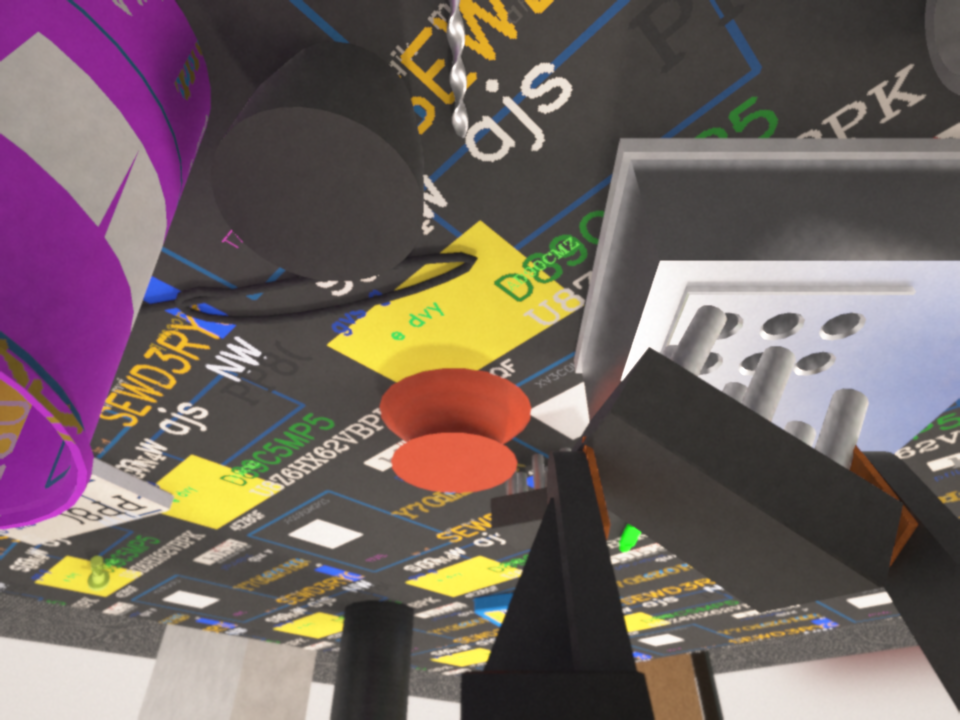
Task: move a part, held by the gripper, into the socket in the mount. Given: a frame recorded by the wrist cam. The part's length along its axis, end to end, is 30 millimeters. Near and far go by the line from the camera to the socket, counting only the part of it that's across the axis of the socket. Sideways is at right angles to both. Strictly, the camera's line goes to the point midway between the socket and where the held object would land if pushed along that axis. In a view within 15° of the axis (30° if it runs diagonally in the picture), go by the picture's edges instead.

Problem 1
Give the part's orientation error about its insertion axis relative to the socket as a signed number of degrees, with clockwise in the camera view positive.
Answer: 11.5°
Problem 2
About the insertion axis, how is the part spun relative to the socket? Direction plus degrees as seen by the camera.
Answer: CW 11.5°
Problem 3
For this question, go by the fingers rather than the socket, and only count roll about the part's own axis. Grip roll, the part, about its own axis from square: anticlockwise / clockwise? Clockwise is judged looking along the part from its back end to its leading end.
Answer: clockwise
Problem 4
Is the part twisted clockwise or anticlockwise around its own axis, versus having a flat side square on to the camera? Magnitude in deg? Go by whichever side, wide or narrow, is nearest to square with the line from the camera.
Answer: clockwise, 17.5°
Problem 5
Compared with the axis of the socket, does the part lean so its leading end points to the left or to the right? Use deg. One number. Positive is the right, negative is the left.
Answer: 28.4
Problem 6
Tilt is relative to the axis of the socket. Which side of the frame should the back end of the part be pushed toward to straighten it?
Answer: Right
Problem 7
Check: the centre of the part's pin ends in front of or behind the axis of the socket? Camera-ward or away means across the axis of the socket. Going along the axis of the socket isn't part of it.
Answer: in front
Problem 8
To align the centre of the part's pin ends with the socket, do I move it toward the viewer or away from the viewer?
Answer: away
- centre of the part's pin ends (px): (757, 375)
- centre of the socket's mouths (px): (769, 346)
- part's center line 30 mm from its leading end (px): (692, 522)
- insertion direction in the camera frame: [0.00, -0.78, 0.62]
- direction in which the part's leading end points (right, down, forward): [0.55, -0.67, 0.50]
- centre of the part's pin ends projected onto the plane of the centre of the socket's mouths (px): (727, 295)
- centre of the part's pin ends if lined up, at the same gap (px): (801, 422)
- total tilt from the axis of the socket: 33.1°
